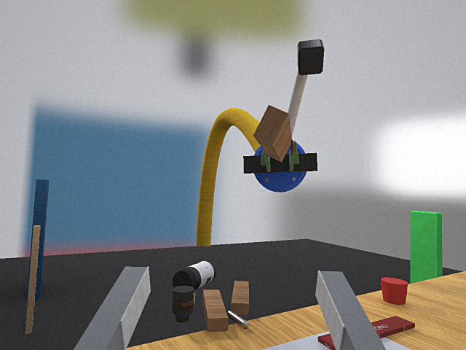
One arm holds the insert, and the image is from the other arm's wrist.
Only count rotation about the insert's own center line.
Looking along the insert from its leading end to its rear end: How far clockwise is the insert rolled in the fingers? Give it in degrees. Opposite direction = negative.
28.8
